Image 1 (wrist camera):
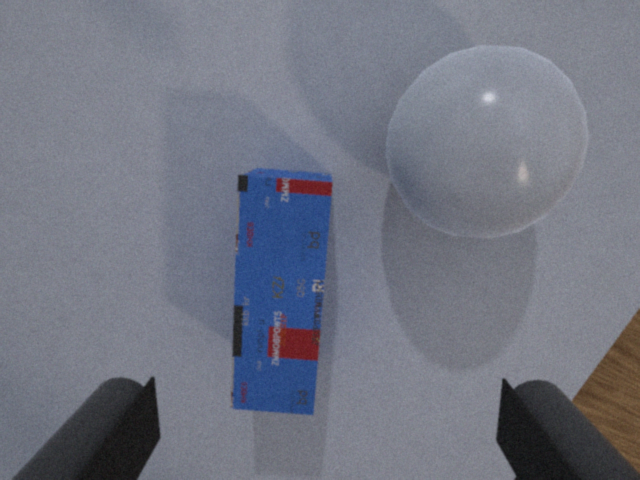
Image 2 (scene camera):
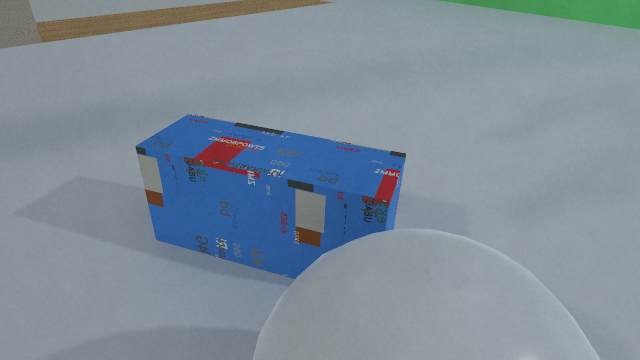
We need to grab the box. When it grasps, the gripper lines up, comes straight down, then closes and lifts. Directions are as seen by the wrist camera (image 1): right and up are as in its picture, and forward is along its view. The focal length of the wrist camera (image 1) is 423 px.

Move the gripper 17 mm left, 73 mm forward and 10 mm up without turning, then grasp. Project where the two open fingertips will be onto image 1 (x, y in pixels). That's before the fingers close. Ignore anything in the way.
[187, 305] and [371, 305]

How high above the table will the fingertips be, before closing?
49 mm

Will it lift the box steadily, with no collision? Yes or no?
No

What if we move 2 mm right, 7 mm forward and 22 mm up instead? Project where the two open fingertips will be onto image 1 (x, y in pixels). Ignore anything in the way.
[179, 295] and [495, 296]

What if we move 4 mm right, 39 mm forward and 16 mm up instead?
[223, 300] and [457, 301]
